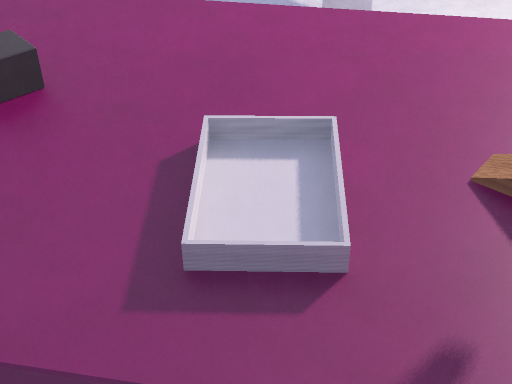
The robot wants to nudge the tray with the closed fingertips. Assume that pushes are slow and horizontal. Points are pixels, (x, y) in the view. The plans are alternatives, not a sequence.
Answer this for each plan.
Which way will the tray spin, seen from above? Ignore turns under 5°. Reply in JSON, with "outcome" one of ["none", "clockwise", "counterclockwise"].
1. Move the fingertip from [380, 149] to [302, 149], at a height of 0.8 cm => {"outcome": "counterclockwise"}
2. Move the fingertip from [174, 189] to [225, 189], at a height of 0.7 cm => {"outcome": "none"}
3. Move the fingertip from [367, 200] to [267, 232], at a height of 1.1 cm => {"outcome": "clockwise"}
